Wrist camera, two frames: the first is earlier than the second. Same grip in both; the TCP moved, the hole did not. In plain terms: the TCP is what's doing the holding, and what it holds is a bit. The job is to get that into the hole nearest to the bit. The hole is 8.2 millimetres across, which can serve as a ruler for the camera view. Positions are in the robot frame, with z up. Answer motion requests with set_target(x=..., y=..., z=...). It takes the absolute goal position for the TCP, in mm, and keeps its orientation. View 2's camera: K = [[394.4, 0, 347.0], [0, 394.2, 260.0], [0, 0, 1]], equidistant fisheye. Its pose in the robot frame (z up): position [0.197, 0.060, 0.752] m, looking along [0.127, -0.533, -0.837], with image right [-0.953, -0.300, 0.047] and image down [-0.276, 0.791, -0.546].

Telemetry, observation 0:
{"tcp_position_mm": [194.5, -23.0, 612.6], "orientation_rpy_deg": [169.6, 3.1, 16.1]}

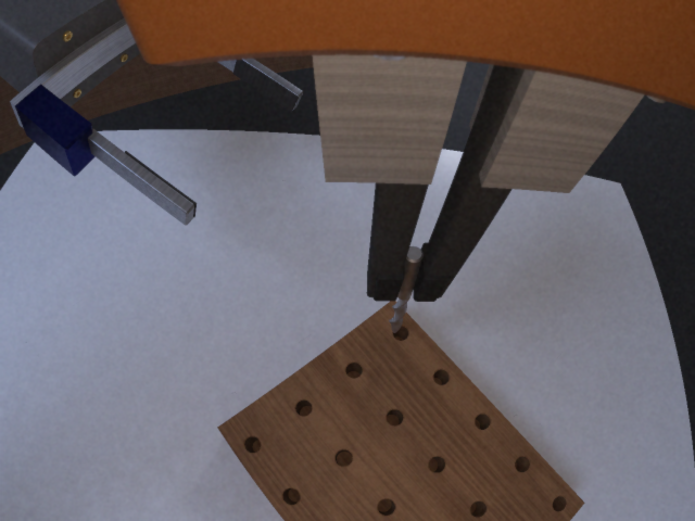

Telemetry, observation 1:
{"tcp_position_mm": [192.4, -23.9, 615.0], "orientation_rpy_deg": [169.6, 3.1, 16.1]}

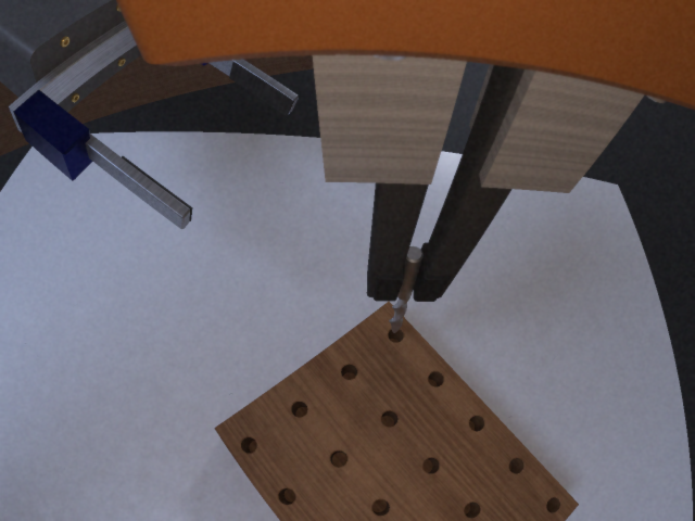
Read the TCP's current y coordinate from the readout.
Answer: -23.9
